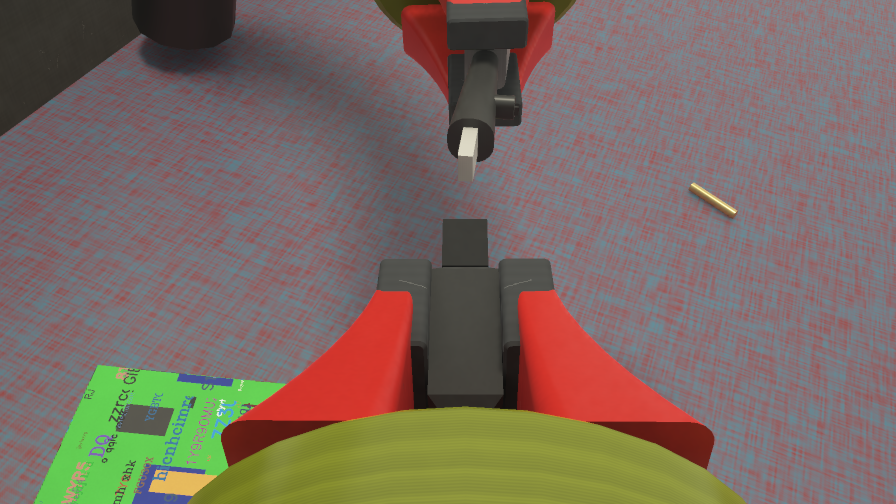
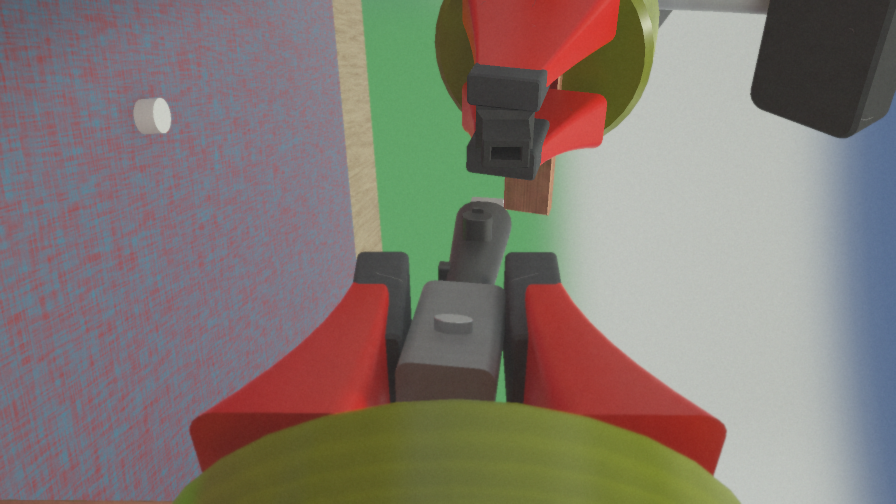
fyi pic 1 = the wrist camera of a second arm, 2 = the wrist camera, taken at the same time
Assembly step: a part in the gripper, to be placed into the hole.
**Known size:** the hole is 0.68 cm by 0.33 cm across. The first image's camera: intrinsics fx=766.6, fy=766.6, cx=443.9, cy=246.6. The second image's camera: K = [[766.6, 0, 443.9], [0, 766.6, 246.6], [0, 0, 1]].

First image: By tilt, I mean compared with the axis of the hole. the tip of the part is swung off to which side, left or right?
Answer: left
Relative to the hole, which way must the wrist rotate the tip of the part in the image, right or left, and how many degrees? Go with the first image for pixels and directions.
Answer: Right, 6.8 degrees
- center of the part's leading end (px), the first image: (465, 168)
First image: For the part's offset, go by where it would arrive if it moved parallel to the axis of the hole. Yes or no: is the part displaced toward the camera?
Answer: No
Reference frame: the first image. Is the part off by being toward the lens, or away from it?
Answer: Away from the lens, 4 mm.
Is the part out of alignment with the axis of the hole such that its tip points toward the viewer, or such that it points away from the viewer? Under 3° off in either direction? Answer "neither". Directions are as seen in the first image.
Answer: toward
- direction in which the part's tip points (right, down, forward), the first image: [-0.14, 0.69, -0.72]
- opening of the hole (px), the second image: (506, 154)
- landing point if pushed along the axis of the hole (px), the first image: (465, 254)
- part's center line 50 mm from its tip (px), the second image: (455, 345)
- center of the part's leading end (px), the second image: (487, 204)
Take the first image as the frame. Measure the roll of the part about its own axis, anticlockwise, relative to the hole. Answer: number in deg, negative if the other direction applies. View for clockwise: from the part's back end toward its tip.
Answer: 0.0
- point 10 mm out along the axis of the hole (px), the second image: (507, 175)
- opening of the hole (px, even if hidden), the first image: (465, 238)
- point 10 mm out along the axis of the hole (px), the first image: (464, 197)
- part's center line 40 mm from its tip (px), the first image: (485, 63)
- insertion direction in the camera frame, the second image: [0.04, -0.57, 0.82]
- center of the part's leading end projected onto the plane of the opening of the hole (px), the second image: (487, 153)
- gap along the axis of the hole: 22 mm
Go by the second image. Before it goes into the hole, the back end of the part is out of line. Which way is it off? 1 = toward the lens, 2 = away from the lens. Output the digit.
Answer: 1
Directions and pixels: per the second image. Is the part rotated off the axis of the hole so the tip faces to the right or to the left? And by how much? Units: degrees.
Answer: right, 5.6°
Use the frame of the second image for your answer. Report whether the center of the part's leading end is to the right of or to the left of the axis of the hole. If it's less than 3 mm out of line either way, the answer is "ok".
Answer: left
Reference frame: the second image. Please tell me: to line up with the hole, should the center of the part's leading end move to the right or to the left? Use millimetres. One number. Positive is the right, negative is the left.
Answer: +4
